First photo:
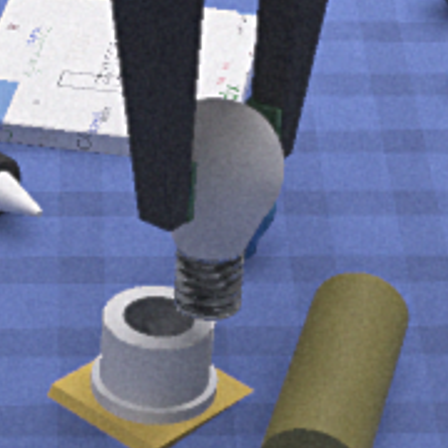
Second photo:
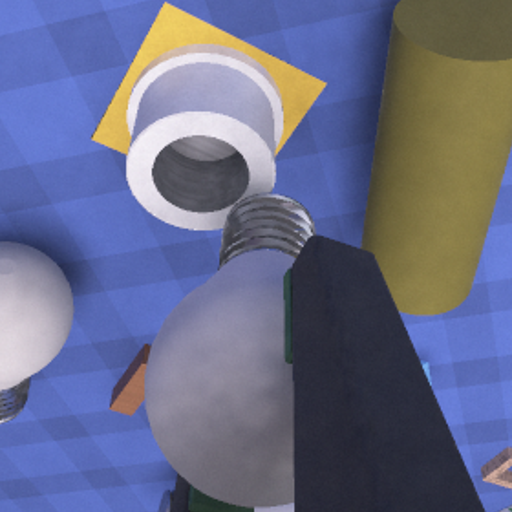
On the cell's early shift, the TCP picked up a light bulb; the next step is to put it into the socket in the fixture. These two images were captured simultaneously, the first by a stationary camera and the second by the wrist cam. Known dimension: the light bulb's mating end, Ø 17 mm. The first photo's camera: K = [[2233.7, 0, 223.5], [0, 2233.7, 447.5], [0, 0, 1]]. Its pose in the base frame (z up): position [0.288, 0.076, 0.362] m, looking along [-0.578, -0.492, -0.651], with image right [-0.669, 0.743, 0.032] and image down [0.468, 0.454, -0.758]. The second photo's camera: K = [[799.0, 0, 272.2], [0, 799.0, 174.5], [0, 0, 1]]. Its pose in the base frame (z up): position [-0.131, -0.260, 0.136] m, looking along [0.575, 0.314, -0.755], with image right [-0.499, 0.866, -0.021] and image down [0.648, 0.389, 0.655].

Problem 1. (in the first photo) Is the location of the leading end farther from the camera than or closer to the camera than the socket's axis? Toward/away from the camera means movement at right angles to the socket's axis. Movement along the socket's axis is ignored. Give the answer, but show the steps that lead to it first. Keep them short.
The first photo: leading end at (207, 305), socket at (159, 316)
The second photo: leading end at (269, 228), socket at (200, 175)
Let g be the gap along the axis, d the offset away from the first photo's camera, and s the offset to the right in the first photo
s ≈ 11.7 mm
In the first photo it looks 3.7 mm out along the axis: 0.83 g + 0.56 d - 0.01 s = 3.7
In the second photo it looks 8.4 mm out along the axis: 0.61 g - 0.76 d - 0.23 s = 8.4
Solving: g = 9.4 mm, d = -7.1 mm
Answer: Closer
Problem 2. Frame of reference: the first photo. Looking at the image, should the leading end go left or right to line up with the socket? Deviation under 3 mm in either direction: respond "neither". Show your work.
Leading end at (207, 305), socket at (159, 316)
Gap along the axis ≈ 9.4 mm
Pushed straight in, it lands at (204, 336)
Its miss has a component of 47.1 px right
Scale that way ≈ 4.03 px/mm
Offset = 47.1 / 4.03 = 11.7 mm
Answer: Left
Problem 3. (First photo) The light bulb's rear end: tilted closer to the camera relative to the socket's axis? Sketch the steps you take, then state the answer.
If it were straight, the light bulb would be seen about 56° from end-on
It's seen about 61° from end-on
Its rear end leans 61 - 56 = 5° farther from the camera, so its leading end points closer to the camera
Answer: No
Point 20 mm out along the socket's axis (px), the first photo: (164, 248)
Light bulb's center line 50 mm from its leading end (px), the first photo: (217, 116)
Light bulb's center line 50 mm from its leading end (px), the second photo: (255, 460)
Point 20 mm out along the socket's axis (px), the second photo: (194, 247)
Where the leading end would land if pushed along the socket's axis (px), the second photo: (268, 195)
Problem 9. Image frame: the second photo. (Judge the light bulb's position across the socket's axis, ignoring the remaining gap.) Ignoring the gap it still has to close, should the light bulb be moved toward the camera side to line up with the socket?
Yes
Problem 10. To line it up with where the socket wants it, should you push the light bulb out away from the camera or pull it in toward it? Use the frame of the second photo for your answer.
Pull in
